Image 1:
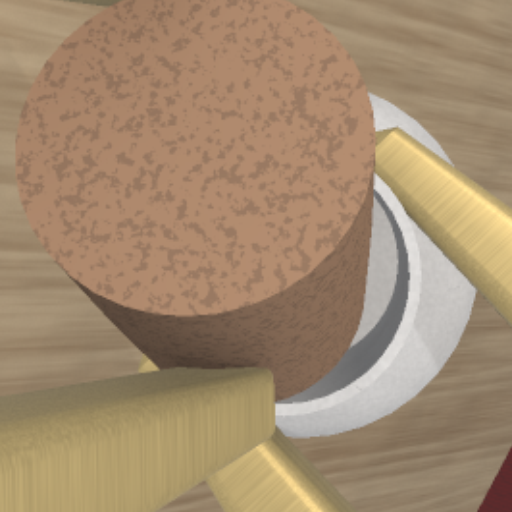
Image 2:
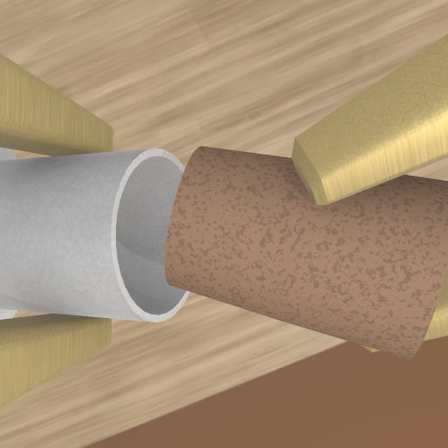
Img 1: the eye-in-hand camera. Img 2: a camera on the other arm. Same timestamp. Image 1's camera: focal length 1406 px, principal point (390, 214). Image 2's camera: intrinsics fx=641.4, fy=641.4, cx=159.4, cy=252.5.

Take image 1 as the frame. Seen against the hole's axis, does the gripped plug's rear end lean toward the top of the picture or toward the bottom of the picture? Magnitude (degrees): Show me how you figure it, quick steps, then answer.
Leading end at (249, 291)
30 mm back along its center line: (215, 197)
If it were straight, that would be at (225, 311)
The difference has a component of 112.5 px toward the top of the picture
At about 10.62 px/mm, that's 112.5 / 10.62 = 10.6 mm
Its rear end leans asin(10.6 / 30) = 21° that way, so its leading end points toward the bottom of the picture
Answer: 21° up
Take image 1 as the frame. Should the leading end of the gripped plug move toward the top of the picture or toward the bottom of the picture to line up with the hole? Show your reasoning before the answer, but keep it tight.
Leading end at (249, 291), hole at (282, 276)
Gap along the axis ≈ 4.9 mm
Pushed straight in, it lands at (252, 288)
Its miss has a component of 12.2 px toward the bottom of the picture
Scale that way ≈ 8.46 px/mm
Offset = 12.2 / 8.46 = 1.4 mm
Answer: up
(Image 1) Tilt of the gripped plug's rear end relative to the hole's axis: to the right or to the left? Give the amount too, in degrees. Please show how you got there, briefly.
Leading end at (249, 291)
30 mm back along its center line: (215, 197)
If it were straight, that would be at (225, 311)
The difference has a component of 11.9 px to the left
At about 10.62 px/mm, that's 11.9 / 10.62 = 1.1 mm
Its rear end leans asin(1.1 / 30) = 2° that way, so its leading end points to the right
Answer: 2° left
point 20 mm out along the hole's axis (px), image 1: (273, 286)
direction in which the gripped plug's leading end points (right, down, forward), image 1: [0.01, 0.35, 0.94]
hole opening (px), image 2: (161, 235)
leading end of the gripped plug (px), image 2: (187, 216)
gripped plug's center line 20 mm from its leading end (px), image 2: (293, 240)
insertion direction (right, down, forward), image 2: [-0.86, -0.02, 0.52]
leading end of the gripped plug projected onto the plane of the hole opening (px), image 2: (165, 216)
